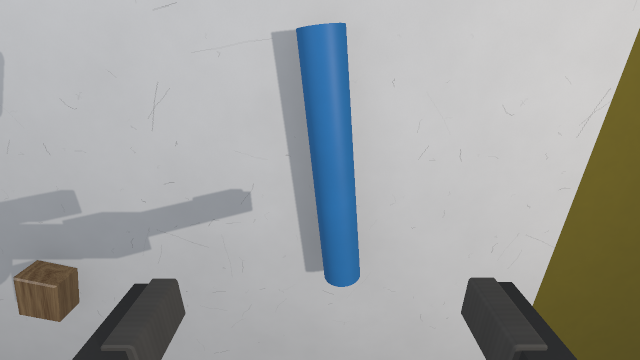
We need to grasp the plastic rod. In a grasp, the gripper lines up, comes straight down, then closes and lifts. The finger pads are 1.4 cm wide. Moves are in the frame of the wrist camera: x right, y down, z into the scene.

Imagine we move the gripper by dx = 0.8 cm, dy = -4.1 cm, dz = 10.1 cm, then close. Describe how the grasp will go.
It slips out of the fingers as they lift.

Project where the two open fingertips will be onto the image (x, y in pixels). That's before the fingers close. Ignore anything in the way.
(262, 178) and (404, 177)

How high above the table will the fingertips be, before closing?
2.5 cm
